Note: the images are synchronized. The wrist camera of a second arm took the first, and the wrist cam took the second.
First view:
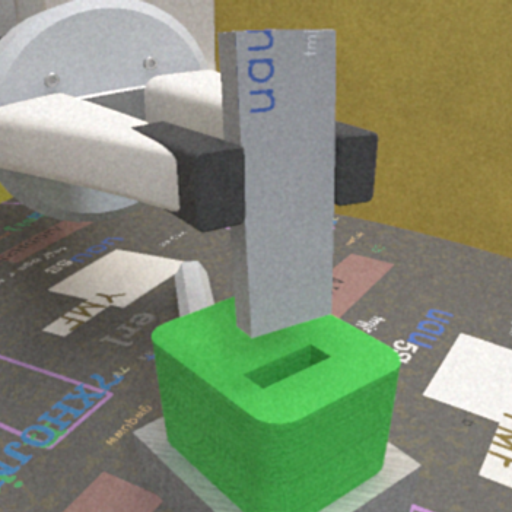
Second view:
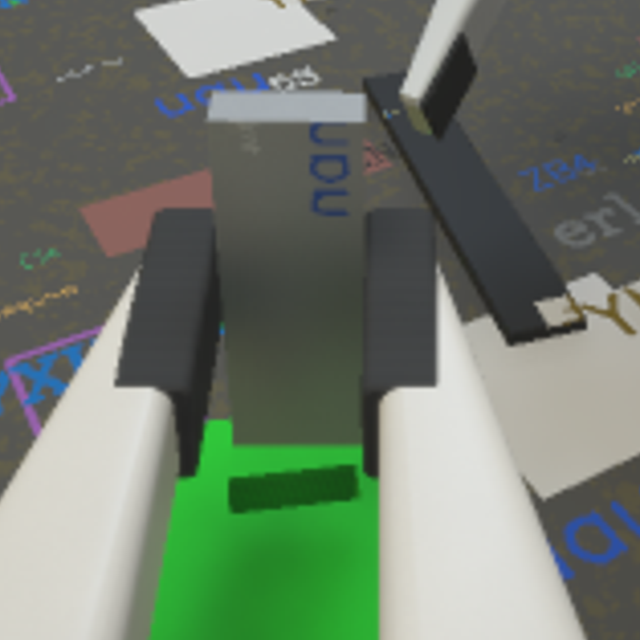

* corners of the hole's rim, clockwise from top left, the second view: (227, 478), (355, 463), (361, 498), (229, 514)
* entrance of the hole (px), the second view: (294, 488)
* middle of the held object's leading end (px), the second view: (299, 429)
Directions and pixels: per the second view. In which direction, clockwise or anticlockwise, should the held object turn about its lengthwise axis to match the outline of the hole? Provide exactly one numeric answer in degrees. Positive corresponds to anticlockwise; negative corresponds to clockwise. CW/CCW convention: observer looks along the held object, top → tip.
8
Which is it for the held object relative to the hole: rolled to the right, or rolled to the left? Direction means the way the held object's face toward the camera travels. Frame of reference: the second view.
left
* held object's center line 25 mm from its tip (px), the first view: (282, 208)
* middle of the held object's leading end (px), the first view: (284, 319)
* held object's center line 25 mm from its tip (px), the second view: (295, 309)
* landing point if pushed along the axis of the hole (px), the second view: (302, 486)
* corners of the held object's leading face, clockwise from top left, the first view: (236, 326), (314, 303), (331, 314), (251, 338)
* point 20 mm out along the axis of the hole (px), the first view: (289, 286)
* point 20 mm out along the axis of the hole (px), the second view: (289, 394)
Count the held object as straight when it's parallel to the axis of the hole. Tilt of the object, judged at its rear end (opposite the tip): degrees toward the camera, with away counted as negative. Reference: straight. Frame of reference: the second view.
3°
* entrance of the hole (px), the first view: (288, 365)
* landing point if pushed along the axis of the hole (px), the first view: (284, 367)
